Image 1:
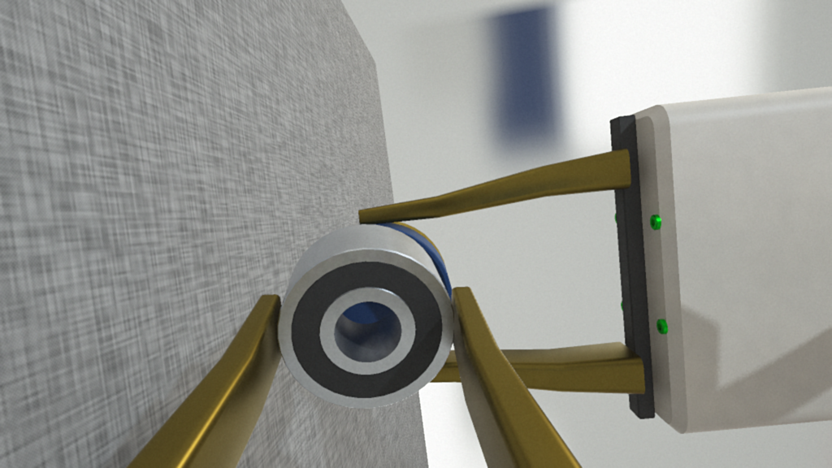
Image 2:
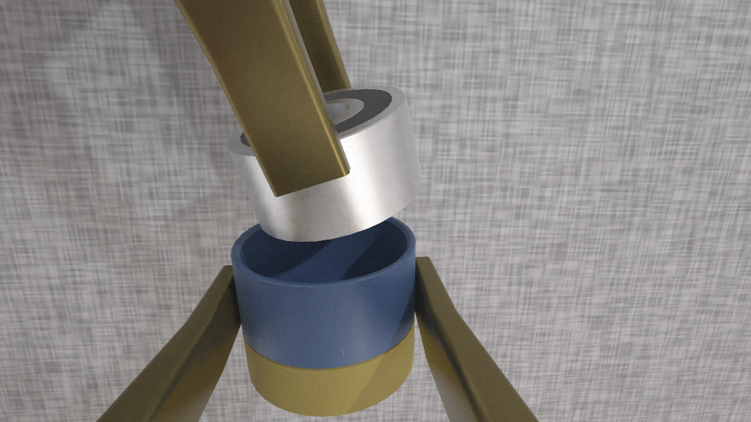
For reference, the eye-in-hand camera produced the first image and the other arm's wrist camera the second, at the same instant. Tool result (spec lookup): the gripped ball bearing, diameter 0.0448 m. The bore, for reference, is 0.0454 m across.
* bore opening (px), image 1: [375, 303]
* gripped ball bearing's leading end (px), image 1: [365, 297]
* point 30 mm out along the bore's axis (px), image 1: [363, 328]
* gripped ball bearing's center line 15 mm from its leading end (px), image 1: [367, 320]
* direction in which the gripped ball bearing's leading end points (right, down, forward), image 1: [-0.12, -0.28, 0.95]
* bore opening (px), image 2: [324, 239]
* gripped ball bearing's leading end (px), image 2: [340, 193]
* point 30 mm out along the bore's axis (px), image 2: [317, 130]
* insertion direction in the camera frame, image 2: [0.02, 0.93, 0.36]
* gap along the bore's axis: 12.7 mm
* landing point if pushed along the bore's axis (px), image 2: [342, 236]
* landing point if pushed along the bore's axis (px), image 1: [370, 289]
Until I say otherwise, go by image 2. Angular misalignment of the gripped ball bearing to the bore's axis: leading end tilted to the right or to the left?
right
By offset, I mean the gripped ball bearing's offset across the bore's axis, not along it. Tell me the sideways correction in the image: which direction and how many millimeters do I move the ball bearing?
Left, 4.8 mm
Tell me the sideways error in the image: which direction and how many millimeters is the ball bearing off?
Right, 4.8 mm
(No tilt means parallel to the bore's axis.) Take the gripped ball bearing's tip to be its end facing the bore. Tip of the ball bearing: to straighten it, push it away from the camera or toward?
Toward
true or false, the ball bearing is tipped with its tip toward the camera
false
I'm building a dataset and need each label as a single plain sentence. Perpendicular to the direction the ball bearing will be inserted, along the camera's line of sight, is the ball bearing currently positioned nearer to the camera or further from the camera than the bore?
It is positioned further from the camera.
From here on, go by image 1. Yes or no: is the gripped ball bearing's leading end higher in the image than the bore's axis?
yes
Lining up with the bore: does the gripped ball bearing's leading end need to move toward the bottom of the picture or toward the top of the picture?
down
